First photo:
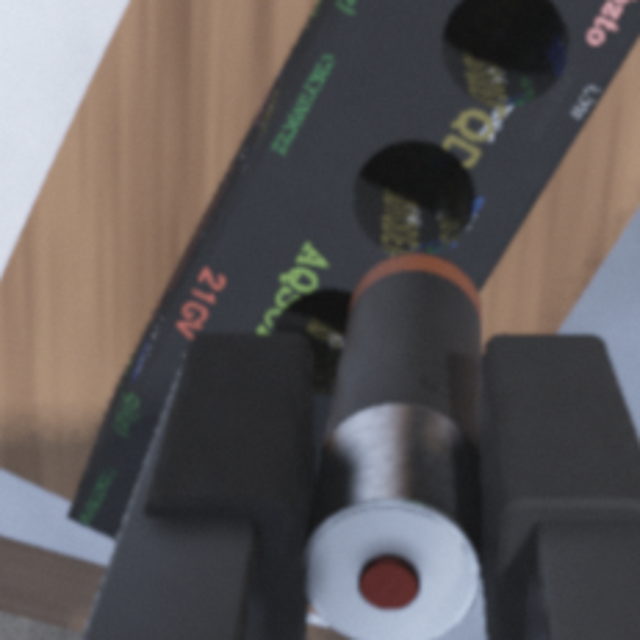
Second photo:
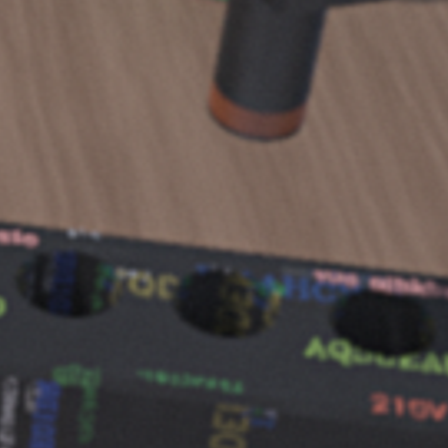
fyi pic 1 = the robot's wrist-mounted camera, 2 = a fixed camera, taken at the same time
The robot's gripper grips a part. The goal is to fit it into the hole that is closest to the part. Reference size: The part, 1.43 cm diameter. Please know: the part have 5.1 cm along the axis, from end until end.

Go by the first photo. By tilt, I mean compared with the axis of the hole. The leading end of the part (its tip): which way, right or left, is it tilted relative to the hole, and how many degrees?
Right, 3°
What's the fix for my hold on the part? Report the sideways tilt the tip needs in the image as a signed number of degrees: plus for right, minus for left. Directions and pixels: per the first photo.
-3°
